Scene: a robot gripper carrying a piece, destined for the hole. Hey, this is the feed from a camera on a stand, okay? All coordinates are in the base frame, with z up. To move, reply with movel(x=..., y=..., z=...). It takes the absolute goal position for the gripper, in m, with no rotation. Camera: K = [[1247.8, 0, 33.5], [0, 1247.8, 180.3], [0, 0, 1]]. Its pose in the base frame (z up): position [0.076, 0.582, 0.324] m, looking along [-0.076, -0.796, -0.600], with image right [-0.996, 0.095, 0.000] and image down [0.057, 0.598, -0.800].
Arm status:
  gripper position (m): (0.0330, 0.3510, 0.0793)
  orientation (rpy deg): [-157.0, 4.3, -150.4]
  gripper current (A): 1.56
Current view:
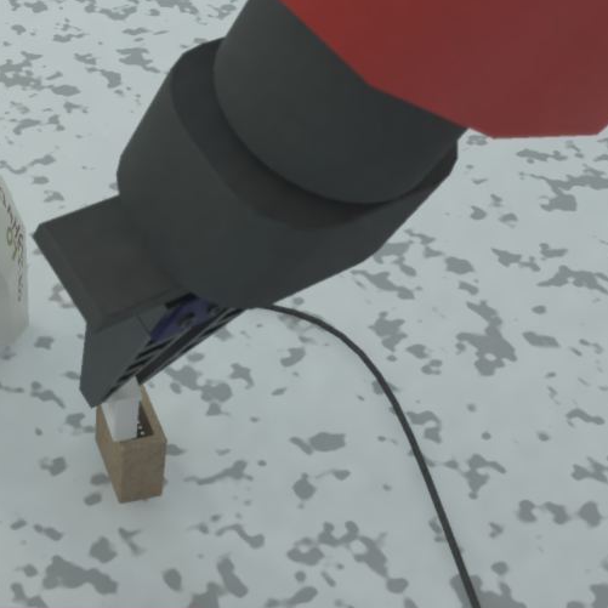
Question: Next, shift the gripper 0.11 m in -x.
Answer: movel(x=-0.0770, y=0.3510, z=0.0793)
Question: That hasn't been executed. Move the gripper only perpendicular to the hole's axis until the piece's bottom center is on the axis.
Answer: movel(x=0.0284, y=0.3500, z=0.0793)
